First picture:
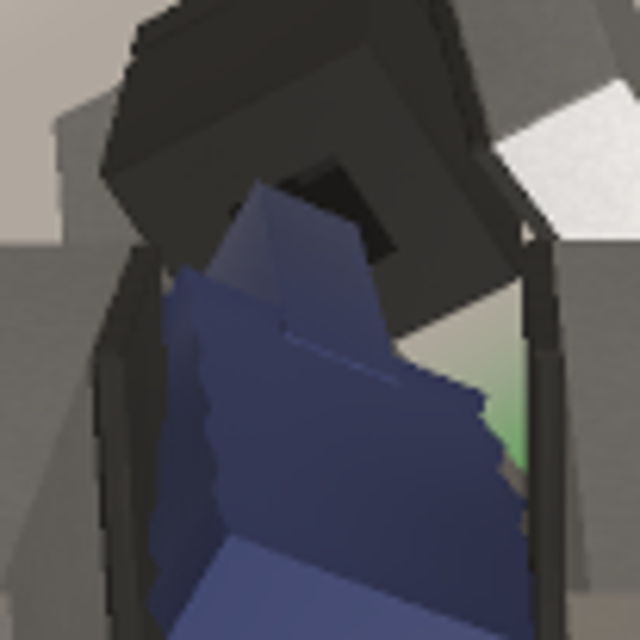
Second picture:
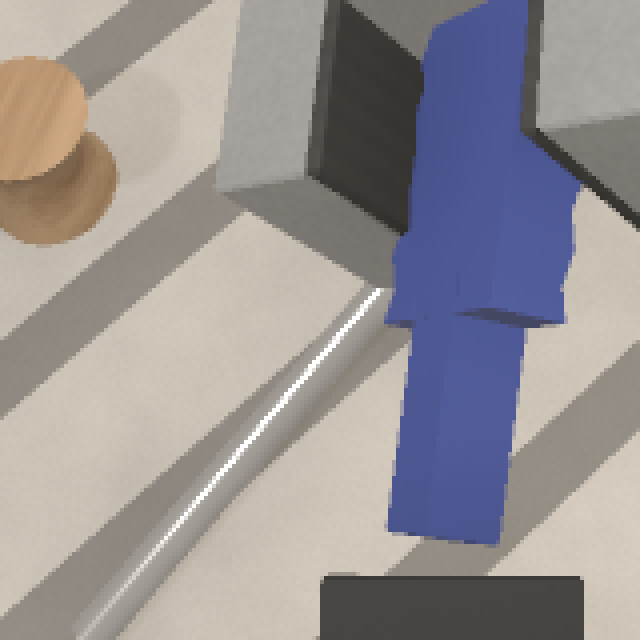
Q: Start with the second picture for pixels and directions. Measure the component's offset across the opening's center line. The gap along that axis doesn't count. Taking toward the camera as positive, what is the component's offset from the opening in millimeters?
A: -1 mm

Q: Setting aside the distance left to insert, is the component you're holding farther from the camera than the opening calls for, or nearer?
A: Farther

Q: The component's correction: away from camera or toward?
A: Toward the camera.

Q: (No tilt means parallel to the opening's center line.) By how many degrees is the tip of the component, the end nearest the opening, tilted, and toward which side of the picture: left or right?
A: 7.2° to the left

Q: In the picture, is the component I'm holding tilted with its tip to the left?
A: Yes

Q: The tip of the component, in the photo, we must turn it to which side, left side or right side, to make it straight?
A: right

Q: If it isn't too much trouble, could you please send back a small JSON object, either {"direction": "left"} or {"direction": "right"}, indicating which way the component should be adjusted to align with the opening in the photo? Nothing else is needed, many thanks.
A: {"direction": "right"}

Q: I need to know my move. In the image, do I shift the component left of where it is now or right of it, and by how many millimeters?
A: Right of it, 1 mm

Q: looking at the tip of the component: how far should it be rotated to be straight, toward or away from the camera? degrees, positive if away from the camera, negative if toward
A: -2.7°
